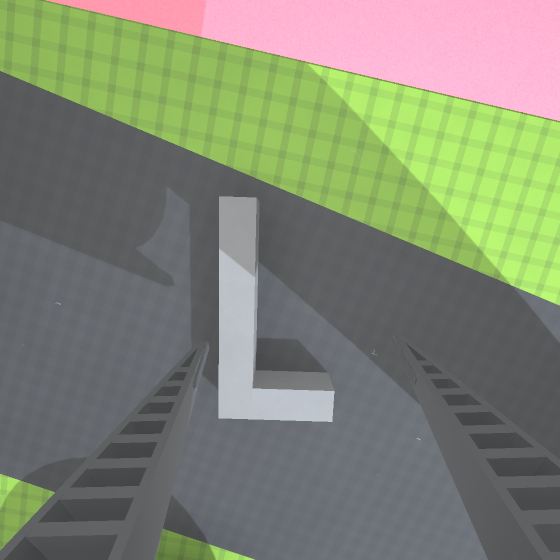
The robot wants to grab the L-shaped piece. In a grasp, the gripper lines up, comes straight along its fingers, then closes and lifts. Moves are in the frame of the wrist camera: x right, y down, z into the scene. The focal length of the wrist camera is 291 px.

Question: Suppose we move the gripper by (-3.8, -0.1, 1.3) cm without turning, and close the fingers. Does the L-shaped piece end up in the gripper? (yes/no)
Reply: yes

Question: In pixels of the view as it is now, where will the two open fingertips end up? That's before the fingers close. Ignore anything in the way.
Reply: (153, 339) and (323, 334)

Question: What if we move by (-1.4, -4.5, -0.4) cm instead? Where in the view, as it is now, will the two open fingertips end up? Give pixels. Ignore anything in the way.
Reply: (181, 267) and (369, 262)

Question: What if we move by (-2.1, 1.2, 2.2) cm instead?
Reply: (185, 356) and (347, 351)
